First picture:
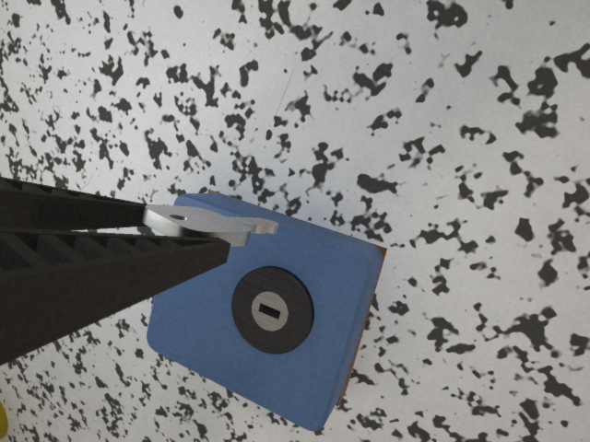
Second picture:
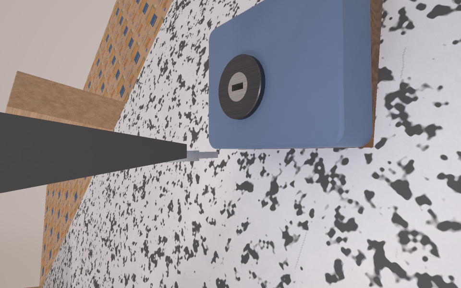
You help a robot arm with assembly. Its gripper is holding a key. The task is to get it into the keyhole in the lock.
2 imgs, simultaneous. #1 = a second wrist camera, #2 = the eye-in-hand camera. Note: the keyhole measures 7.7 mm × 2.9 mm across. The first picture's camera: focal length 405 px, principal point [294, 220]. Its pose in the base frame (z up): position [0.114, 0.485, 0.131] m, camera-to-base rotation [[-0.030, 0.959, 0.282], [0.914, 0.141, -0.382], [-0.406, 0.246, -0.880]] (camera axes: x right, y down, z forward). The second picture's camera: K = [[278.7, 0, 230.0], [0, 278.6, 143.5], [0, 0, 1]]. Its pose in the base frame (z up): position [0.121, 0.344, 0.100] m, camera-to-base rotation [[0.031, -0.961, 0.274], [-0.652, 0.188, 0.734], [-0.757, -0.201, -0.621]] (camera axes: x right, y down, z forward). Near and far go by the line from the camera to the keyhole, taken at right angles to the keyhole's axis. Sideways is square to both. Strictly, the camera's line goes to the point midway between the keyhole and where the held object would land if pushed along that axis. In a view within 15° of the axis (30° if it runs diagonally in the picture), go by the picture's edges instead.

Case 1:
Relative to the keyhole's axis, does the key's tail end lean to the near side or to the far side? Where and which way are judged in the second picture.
near side

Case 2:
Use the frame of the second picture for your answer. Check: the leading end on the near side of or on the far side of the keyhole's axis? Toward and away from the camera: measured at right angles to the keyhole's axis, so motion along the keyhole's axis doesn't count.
near side

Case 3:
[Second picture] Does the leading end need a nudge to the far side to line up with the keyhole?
yes
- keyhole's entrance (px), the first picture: [269, 311]
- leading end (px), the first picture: [274, 225]
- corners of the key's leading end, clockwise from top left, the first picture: [272, 220], [278, 222], [276, 231], [270, 228]
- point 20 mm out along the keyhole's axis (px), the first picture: [239, 330]
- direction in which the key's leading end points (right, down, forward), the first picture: [0.58, 0.02, 0.81]
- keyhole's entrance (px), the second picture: [237, 86]
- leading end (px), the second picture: [215, 154]
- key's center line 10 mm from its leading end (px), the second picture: [199, 155]
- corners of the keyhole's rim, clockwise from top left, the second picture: [231, 85], [243, 82], [243, 88], [231, 91]
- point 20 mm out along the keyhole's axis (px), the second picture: [200, 79]
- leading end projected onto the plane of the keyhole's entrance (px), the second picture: [238, 154]
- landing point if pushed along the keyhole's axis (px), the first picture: [291, 222]

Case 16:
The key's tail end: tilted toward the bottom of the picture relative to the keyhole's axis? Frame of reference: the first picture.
no

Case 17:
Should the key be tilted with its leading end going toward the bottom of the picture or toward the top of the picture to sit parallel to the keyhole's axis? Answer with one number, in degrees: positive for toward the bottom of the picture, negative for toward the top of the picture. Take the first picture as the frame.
-10
